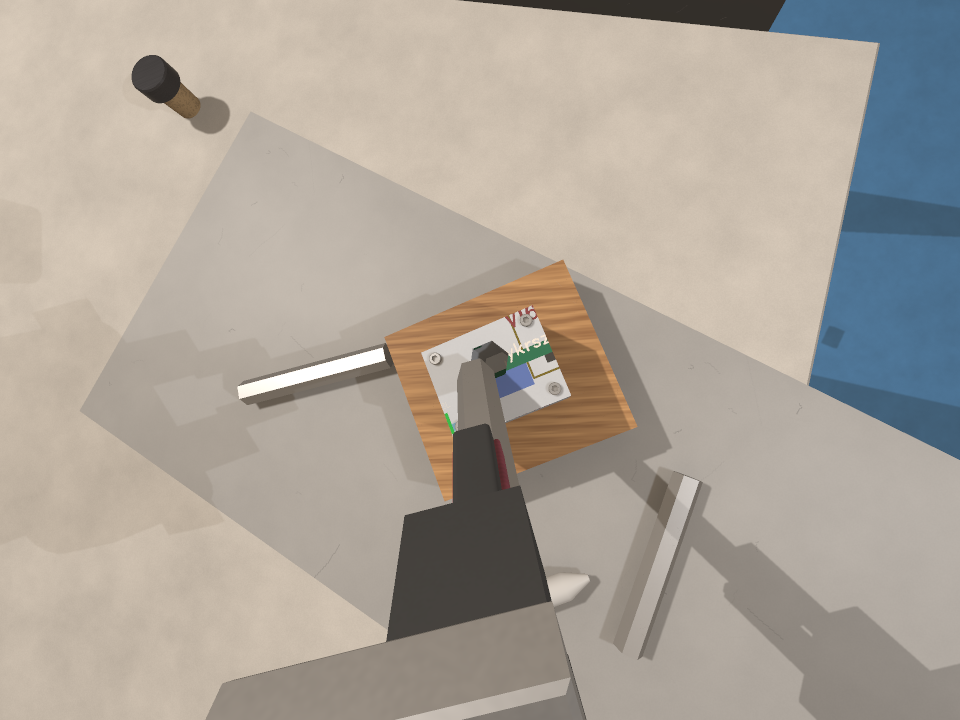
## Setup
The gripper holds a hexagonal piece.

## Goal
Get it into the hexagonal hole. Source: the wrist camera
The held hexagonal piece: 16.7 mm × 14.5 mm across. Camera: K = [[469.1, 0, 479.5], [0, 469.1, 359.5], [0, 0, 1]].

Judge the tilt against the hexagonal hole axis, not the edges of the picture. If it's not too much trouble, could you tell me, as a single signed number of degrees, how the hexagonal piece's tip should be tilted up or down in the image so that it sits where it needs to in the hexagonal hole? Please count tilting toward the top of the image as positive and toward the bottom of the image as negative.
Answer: -26.2°
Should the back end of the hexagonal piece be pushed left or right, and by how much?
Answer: Left, 11.2°
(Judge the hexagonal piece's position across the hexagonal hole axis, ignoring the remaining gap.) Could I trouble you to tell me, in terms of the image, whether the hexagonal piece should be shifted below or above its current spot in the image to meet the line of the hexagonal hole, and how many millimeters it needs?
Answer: Above, 7.2 mm
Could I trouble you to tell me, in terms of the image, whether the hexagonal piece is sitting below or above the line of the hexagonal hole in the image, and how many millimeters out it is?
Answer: Below, 7.2 mm
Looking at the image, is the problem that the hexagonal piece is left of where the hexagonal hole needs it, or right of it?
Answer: It's left of it.
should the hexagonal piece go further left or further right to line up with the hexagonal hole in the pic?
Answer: further right
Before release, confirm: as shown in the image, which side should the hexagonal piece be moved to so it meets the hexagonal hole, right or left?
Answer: Right
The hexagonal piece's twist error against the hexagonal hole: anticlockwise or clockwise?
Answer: The twist error is clockwise.
